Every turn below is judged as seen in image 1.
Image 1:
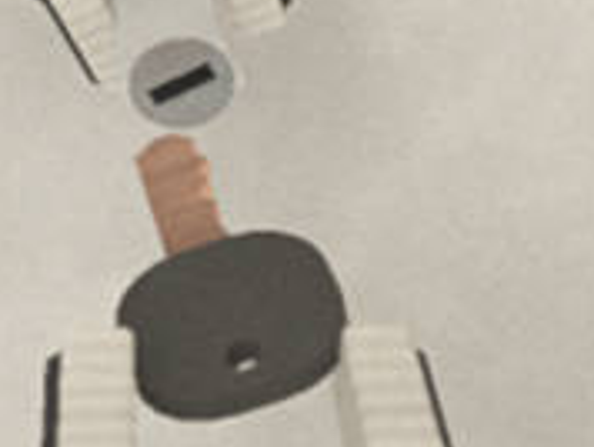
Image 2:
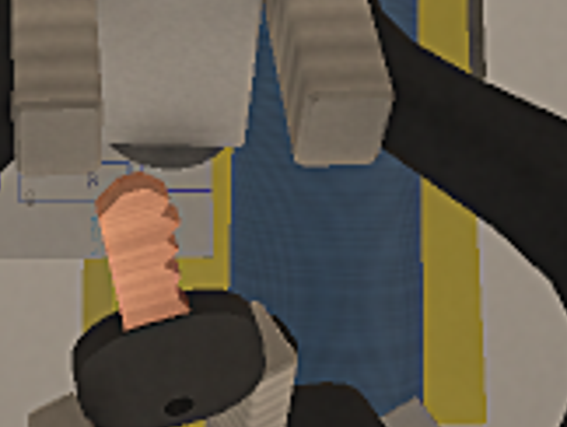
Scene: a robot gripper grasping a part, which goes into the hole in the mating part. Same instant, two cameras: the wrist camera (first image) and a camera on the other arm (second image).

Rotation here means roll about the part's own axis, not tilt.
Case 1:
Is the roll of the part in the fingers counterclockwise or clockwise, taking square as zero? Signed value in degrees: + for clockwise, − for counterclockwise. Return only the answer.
-16

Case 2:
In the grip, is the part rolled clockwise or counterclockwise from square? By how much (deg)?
Counterclockwise, 16°
